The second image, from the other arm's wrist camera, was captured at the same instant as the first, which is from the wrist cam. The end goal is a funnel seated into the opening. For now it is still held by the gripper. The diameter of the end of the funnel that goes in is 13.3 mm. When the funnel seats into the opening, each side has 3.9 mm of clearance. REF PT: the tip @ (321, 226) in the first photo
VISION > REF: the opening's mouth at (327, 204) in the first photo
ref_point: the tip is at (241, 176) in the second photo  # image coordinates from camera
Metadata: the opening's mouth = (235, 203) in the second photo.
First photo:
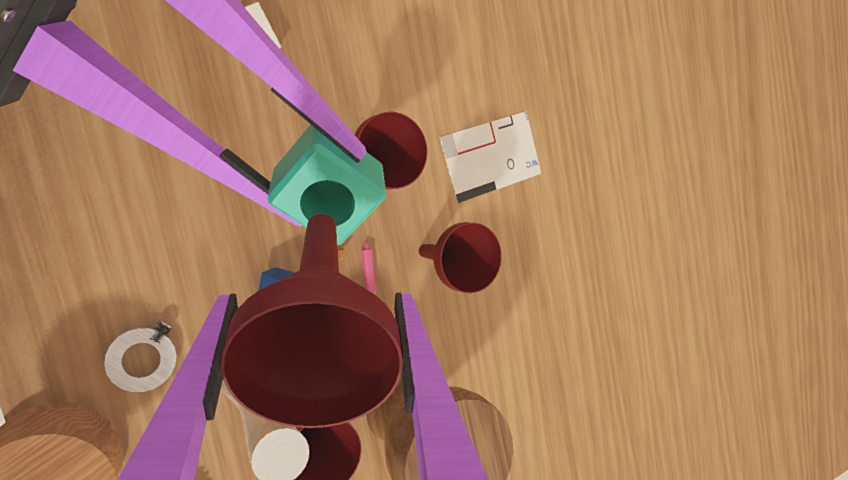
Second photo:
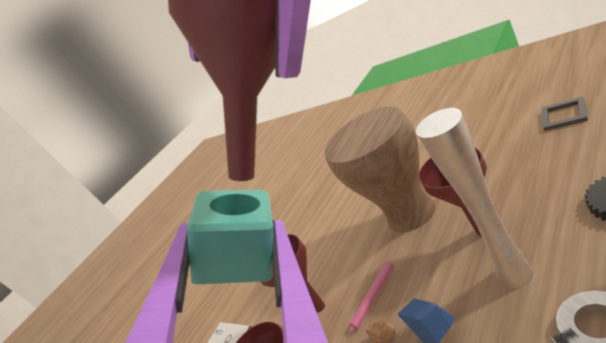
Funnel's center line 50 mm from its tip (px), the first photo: (316, 316)
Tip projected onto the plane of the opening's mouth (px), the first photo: (322, 208)

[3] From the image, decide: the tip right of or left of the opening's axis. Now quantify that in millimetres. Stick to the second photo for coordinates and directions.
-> Right, 2.8 mm
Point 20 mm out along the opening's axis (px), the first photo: (326, 232)
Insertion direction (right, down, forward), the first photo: [-0.12, -0.56, 0.82]
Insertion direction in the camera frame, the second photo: [-0.04, 0.93, 0.35]
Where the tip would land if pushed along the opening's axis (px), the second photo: (241, 204)
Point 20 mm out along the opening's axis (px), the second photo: (234, 158)
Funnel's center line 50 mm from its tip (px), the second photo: (239, 48)
